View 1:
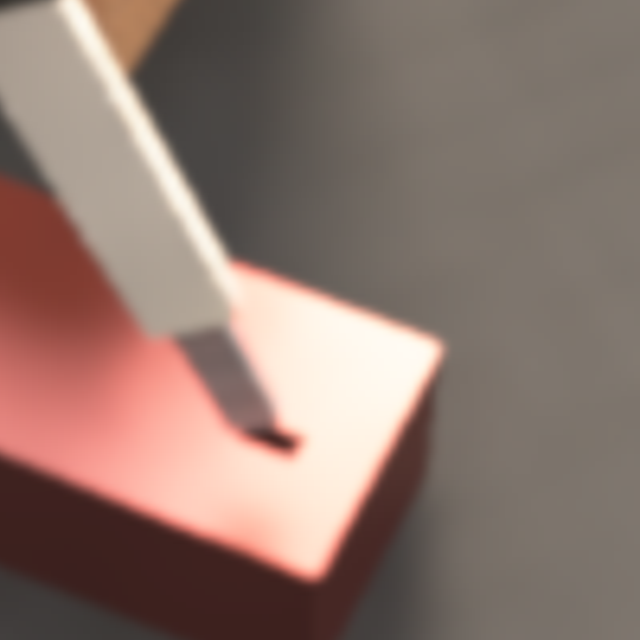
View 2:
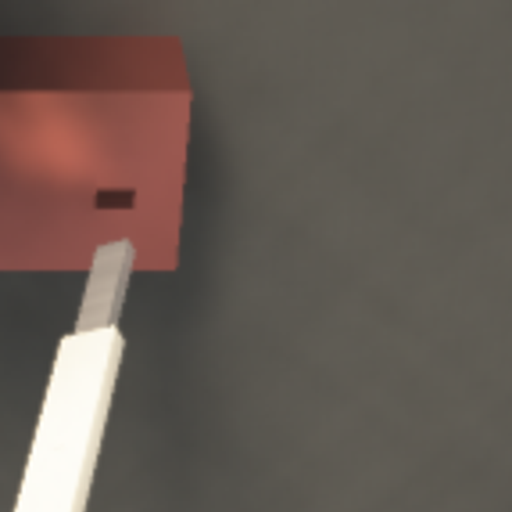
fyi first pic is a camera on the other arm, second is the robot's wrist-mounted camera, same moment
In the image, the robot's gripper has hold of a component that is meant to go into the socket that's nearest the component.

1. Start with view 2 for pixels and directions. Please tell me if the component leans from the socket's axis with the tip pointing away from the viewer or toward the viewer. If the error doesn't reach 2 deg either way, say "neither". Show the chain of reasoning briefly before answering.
Tip at [116, 248]
30 mm back along its center line: [62, 461]
If it were straight, that would be at [133, 412]
The difference has a component of 50.5 px away from the viewer
At about 8.32 px/mm, that's 50.5 / 8.32 = 6.1 mm
Its back end leans asin(6.1 / 30) = 12° that way, so its tip points toward the viewer
So: Toward
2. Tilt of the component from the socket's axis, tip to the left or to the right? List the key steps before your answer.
Tip at [116, 248]
30 mm back along its center line: [62, 461]
If it were straight, that would be at [133, 412]
The difference has a component of 76.7 px to the left
At about 10.37 px/mm, that's 76.7 / 10.37 = 7.4 mm
Its back end leans asin(7.4 / 30) = 14° that way, so its tip points to the right
So: Right
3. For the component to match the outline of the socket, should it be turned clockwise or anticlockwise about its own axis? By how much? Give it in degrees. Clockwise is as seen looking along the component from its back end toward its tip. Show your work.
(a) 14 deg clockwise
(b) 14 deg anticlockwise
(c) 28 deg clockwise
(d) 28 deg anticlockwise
Across its tip, its midline runs from [101, 252] to [132, 244]
Matched to the socket, that would run from [99, 246] to [133, 250]
So it's rolled about 28° anticlockwise
So: c
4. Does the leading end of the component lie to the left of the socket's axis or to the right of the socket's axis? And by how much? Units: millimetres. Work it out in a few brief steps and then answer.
Tip at [116, 248], socket at [115, 199]
Gap along the axis ≈ 5.7 mm
Pushed straight in, it lands at [113, 222]
Its miss has a component of 3.8 px to the left
Scale that way ≈ 8.96 px/mm
Offset = 3.8 / 8.96 = 0.4 mm
So: Left, 0.4 mm
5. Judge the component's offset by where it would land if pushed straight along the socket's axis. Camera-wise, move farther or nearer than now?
Nearer
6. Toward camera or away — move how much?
2.8 mm toward the camera.
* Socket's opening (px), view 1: [272, 438]
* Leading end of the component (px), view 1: [255, 417]
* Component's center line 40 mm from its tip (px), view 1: [53, 77]
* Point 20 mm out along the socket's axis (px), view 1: [275, 248]
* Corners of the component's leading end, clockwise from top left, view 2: [97, 246], [128, 238], [135, 250], [104, 258]
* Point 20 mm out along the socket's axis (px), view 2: [125, 296]
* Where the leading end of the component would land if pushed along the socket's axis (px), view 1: [254, 468]
